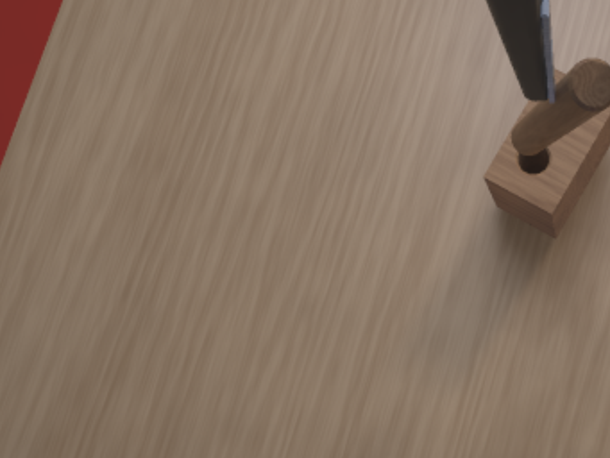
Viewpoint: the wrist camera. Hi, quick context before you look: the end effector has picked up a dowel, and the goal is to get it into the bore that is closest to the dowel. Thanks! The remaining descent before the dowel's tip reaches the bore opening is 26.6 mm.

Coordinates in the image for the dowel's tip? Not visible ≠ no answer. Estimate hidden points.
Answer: [527, 138]
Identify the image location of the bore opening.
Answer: [533, 158]
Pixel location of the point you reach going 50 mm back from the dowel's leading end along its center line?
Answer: [567, 106]
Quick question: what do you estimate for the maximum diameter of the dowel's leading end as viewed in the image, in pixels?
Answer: 30 px
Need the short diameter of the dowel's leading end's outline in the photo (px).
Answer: 28 px
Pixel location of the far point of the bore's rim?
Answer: [530, 143]
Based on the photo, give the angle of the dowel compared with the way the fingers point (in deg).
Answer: 24°
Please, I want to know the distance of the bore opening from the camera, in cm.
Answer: 23.4 cm
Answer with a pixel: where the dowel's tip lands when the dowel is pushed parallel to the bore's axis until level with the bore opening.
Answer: [534, 168]
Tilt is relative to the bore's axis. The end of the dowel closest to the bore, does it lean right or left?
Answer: It leans left.
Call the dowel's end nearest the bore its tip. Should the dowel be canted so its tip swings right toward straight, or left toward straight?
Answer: Right
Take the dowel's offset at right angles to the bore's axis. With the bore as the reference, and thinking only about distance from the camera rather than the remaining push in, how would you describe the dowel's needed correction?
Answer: Further from the camera
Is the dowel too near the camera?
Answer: Yes
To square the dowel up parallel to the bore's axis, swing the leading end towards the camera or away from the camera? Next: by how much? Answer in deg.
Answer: towards, 16°
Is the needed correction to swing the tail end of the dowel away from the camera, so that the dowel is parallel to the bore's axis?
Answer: yes
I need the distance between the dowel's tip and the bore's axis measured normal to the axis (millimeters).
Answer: 3.4 mm
